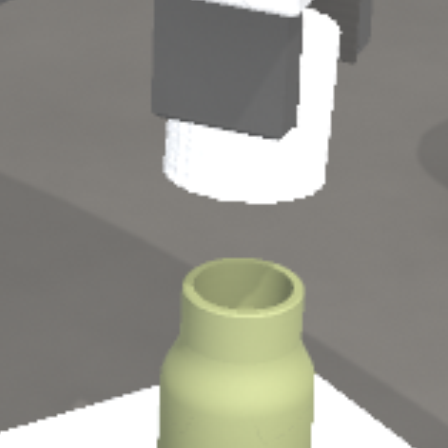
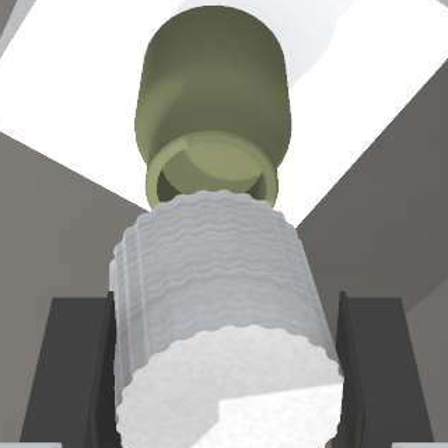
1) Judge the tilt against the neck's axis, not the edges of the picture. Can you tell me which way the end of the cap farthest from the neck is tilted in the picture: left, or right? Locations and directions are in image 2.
Right
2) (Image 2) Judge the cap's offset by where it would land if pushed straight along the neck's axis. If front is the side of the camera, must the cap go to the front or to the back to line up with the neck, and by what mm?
To the back, 1.0 mm.
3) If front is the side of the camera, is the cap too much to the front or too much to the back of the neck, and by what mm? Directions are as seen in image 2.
Too much to the front, 1.0 mm.
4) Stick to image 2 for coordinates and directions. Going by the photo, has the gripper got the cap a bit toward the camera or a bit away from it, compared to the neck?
A bit toward the camera, 1.0 mm.
